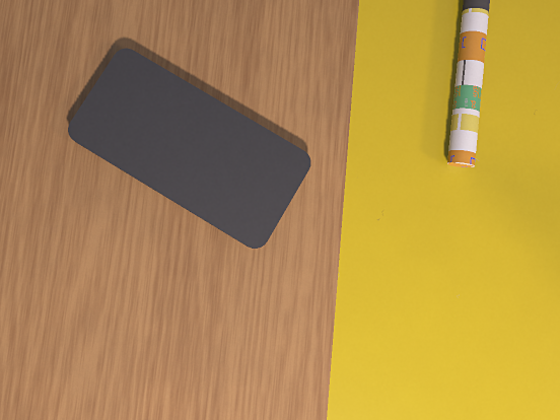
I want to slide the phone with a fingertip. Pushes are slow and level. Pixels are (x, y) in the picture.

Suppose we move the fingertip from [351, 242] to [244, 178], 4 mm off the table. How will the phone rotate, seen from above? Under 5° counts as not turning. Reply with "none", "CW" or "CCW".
none
